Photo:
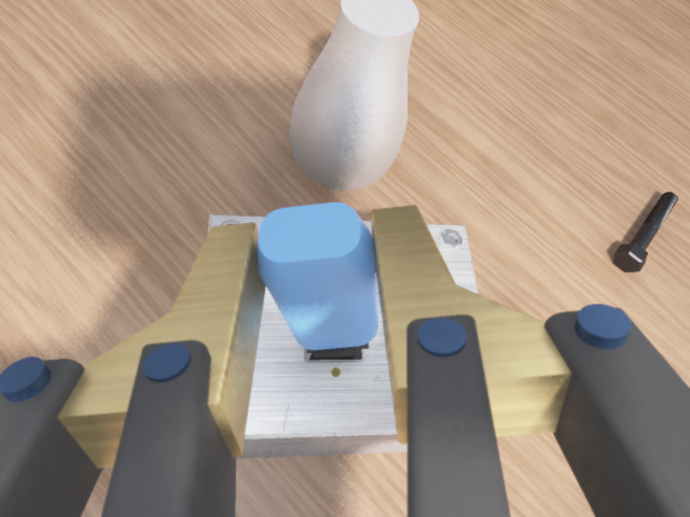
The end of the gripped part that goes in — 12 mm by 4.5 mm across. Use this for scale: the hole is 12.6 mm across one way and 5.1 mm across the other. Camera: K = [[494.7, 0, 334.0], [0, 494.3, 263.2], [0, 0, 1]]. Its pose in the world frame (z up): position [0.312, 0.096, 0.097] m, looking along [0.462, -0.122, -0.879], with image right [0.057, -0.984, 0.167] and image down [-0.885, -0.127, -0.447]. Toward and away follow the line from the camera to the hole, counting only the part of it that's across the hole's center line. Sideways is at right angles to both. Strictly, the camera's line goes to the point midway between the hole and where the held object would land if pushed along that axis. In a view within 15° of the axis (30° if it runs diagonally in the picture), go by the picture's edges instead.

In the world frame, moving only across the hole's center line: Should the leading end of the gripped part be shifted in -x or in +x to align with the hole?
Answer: -x

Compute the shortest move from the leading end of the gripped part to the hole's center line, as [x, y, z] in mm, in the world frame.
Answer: [-0.8, 0.9, 0.0]

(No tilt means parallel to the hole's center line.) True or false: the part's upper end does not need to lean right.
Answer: false

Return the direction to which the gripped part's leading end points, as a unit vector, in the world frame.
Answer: [0.03, -0.26, -0.96]

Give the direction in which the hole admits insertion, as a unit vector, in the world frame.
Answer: [0.00, 0.00, -1.00]

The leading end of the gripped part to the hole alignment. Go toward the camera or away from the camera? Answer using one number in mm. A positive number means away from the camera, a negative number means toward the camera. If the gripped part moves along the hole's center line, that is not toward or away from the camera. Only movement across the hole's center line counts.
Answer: -1.1

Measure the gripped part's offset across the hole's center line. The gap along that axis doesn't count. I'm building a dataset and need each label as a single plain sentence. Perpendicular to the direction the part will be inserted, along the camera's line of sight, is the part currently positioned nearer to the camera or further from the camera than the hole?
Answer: It is positioned further from the camera.

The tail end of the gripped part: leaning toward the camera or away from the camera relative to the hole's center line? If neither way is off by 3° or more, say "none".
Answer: Toward
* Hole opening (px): (334, 348)
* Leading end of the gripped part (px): (341, 341)
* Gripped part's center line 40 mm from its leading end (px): (317, 260)
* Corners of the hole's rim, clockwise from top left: (306, 338), (360, 338), (362, 359), (306, 360)
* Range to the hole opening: 11.3 cm
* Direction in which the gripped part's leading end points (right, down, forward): [0.10, 0.44, 0.89]
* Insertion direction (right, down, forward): [-0.17, 0.45, 0.88]
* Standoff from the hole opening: 3.4 mm
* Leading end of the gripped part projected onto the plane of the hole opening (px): (338, 346)
